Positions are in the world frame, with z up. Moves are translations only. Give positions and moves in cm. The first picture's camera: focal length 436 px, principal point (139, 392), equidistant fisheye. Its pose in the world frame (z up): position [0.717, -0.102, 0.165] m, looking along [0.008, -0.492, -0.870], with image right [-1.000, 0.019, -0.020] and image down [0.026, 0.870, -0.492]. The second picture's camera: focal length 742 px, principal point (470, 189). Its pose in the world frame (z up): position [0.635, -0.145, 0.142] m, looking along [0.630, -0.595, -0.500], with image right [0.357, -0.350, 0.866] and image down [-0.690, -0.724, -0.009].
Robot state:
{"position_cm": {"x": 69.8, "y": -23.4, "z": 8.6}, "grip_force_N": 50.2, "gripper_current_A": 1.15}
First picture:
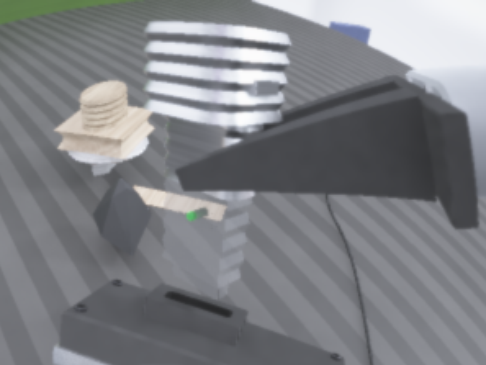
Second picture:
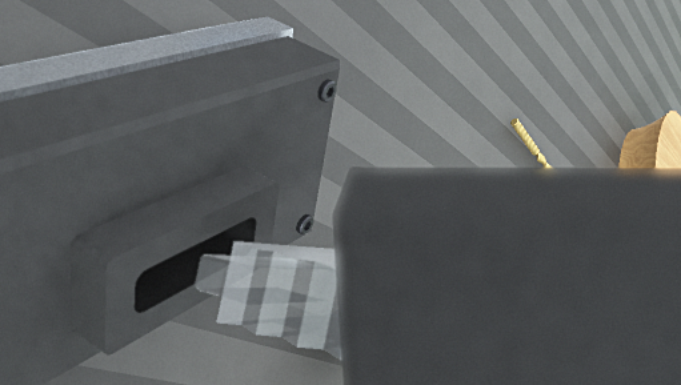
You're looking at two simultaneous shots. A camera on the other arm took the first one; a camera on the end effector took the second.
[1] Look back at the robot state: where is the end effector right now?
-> {"x": 69.8, "y": -23.4, "z": 8.6}

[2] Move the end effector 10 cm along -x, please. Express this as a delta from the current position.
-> {"x": -10.0, "y": 0.0, "z": 0.0}
